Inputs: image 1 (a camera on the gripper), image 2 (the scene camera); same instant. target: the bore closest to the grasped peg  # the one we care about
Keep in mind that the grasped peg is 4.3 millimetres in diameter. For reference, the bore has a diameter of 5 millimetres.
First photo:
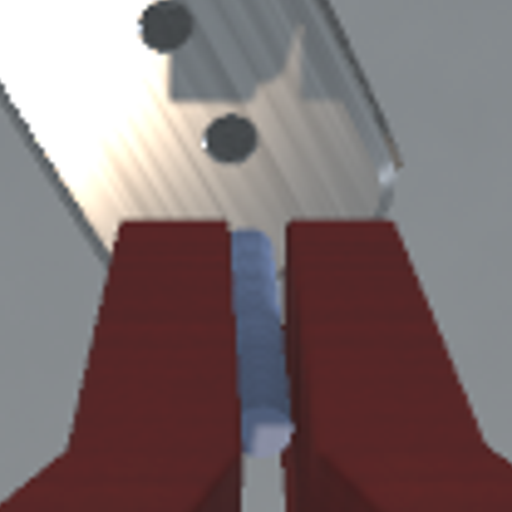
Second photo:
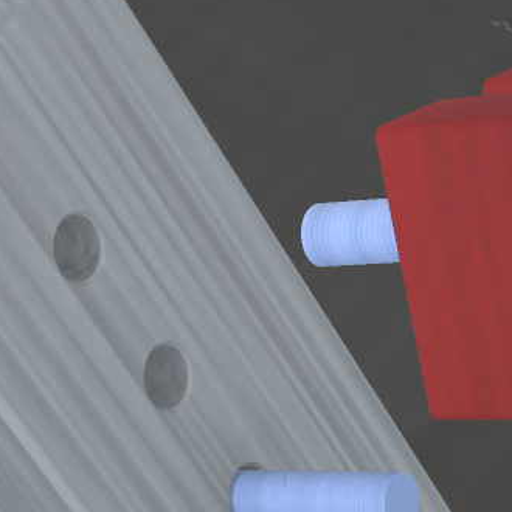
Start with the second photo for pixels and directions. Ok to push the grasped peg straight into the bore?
Yes. It's lined up and straight, so push it straight in.
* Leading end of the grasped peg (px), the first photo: (247, 250)
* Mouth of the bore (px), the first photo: (230, 140)
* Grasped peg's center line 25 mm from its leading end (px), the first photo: (261, 420)
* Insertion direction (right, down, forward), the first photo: [-0.03, -0.51, 0.86]
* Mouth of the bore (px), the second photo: (79, 247)
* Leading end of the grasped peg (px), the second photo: (320, 235)
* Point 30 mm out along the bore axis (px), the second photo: (403, 228)
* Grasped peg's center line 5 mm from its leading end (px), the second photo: (379, 231)
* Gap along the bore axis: 22.9 mm
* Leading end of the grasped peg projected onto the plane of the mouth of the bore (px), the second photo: (80, 249)
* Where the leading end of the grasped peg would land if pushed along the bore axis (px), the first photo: (230, 139)
